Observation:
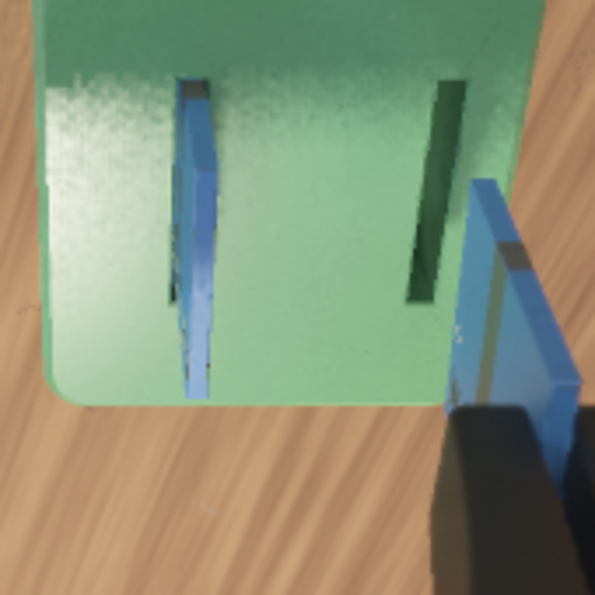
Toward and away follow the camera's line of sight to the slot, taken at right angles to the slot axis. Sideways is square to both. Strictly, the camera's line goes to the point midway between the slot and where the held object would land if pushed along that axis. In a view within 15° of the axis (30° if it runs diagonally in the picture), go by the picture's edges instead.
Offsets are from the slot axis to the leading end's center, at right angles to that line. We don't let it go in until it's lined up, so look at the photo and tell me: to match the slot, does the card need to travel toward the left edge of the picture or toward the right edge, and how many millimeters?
Toward the right edge, 1.1 mm

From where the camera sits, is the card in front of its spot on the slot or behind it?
in front

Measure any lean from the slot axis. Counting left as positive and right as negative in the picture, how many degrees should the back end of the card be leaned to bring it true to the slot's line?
-2.4°

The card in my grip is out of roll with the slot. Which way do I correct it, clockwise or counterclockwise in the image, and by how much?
Clockwise, by 2.6°.
